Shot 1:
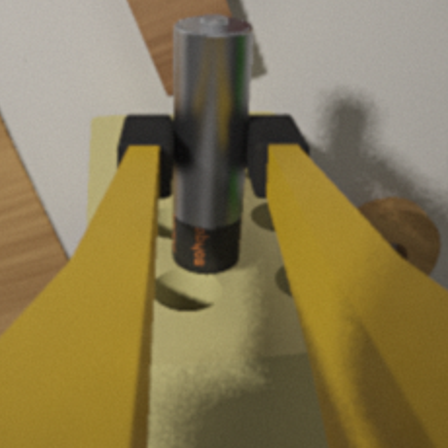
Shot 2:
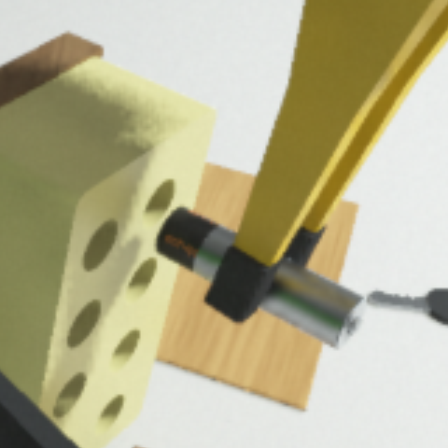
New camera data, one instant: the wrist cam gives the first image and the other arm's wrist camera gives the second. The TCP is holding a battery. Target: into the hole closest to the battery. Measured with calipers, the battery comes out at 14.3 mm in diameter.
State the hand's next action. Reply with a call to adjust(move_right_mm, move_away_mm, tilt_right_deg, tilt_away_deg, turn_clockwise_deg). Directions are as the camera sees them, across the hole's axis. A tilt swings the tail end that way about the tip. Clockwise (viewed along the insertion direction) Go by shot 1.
adjust(-3.8, -3.4, 0, 0, 0)
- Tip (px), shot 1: (205, 256)
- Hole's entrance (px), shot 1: (186, 289)
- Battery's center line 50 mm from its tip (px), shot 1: (213, 24)
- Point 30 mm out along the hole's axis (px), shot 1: (189, 164)
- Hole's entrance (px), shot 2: (159, 203)
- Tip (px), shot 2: (169, 229)
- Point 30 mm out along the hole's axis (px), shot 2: (262, 255)
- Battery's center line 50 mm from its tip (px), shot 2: (352, 324)
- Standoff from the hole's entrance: 6 mm
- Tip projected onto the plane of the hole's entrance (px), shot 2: (148, 218)
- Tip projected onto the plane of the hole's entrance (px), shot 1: (204, 280)

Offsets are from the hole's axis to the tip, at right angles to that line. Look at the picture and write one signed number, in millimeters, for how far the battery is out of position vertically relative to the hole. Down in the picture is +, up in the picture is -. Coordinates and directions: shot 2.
+5 mm

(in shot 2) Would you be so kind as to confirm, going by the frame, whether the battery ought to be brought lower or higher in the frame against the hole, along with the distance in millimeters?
Higher, 5 mm
